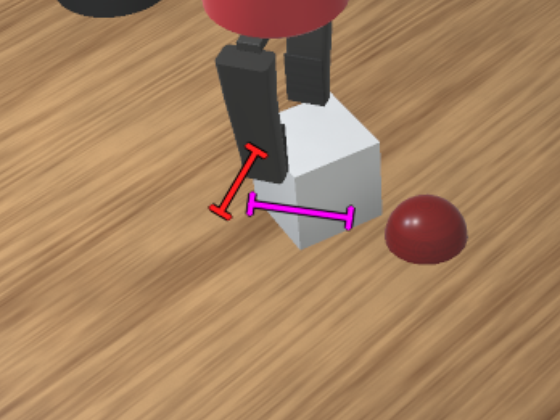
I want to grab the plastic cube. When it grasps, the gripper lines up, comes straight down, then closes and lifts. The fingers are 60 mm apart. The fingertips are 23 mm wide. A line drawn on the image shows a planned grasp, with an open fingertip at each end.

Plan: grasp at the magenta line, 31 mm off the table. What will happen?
It slips out as the fingers close.
